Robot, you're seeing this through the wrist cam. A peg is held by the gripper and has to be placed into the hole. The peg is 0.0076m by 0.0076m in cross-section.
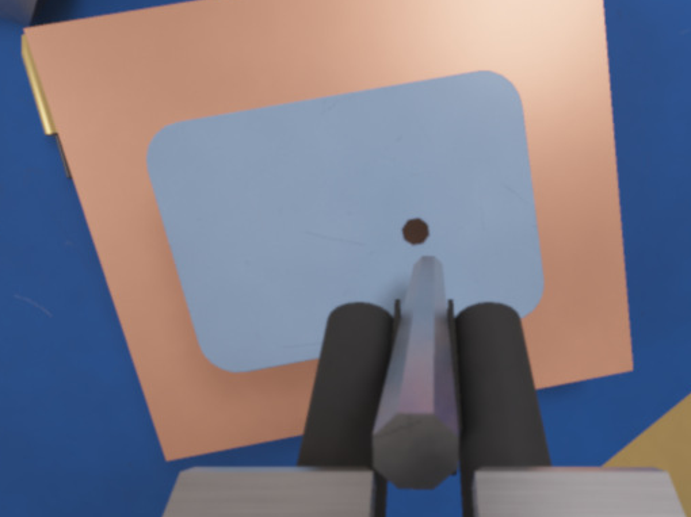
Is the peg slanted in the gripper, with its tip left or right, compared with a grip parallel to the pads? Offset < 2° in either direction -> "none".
none
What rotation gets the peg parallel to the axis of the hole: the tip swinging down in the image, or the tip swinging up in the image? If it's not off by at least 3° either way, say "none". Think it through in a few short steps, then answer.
Tip at [428, 269]
50 mm back along its center line: [423, 334]
If it were straight, that would be at [452, 328]
The difference has a component of 5.1 px down in the image
At about 6.11 px/mm, that's 5.1 / 6.11 = 0.8 mm
Its rear end leans asin(0.8 / 50) = 1° that way, so its tip points up in the image
Answer: none
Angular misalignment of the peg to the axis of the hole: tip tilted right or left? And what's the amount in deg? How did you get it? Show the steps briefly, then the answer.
Tip at [428, 269]
50 mm back along its center line: [423, 334]
If it were straight, that would be at [452, 328]
The difference has a component of 28.8 px left
At about 6.37 px/mm, that's 28.8 / 6.37 = 4.5 mm
Its rear end leans asin(4.5 / 50) = 5° that way, so its tip points right
Answer: Right, 5°
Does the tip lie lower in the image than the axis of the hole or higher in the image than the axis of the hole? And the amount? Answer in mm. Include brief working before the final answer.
Tip at [428, 269], hole at [416, 232]
Gap along the axis ≈ 16.2 mm
Pushed straight in, it lands at [424, 259]
Its miss has a component of 27.7 px down in the image
Scale that way ≈ 3.31 px/mm
Offset = 27.7 / 3.31 = 8.4 mm
Answer: Lower, 8.4 mm
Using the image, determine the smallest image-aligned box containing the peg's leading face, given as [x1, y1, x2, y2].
[413, 255, 442, 283]
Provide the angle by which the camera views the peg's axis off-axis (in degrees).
12°
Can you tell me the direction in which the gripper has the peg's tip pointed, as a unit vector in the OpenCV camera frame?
[0.02, -0.21, 0.98]
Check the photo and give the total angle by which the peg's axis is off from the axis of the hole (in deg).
5°
